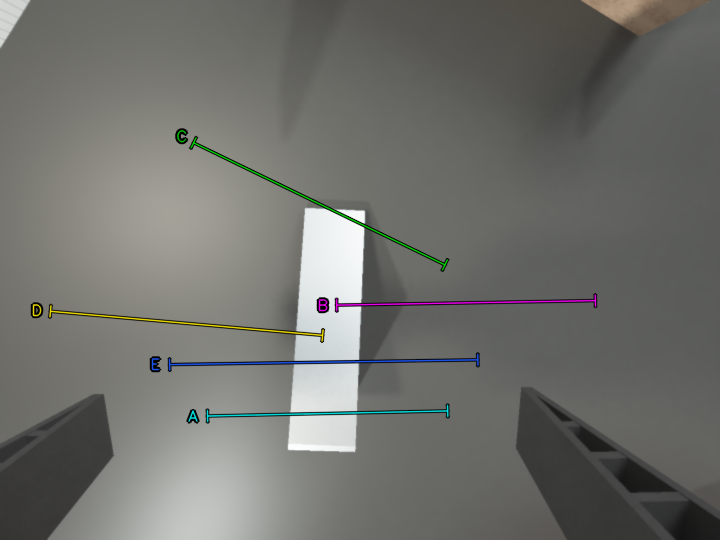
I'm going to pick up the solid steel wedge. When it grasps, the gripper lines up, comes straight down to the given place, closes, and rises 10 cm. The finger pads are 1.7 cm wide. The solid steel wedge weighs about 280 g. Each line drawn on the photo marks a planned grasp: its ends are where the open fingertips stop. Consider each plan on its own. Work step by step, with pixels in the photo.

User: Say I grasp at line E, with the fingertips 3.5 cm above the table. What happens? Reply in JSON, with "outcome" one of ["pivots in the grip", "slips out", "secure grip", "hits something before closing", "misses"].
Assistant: Open fingertips: (169, 364) and (477, 359)
Way in: clear.
Between the pads: nothing. They close 0.7 cm short of it.
Answer: {"outcome": "misses"}

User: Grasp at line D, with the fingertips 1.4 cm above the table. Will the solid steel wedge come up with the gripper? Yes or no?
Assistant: Open fingertips: (50, 311) and (322, 335)
Way in: a finger hits the solid steel wedge at (325, 373).
Answer: No

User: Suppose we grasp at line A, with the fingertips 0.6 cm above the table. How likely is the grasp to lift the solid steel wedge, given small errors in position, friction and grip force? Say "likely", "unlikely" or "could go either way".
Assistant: Open fingertips: (207, 415) and (447, 410)
Way in: clear.
The fingers overlap it by 3.2 cm from their tips.
Width at the pads: 2.2 cm
Once gripped, the pads press on it head-on.
Weight: about 280 g
Center of mass: (328, 344), 2.8 cm horizontally from the middle of where it's gripped
The pads can hold that.
Answer: likely
